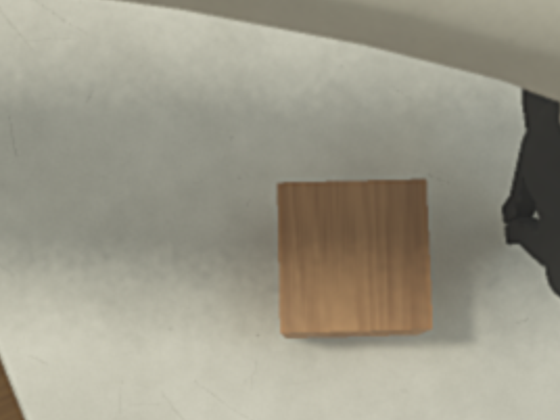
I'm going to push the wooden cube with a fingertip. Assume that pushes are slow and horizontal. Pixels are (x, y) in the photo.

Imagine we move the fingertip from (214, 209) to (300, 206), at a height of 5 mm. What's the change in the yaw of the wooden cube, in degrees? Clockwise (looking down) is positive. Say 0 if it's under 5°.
8
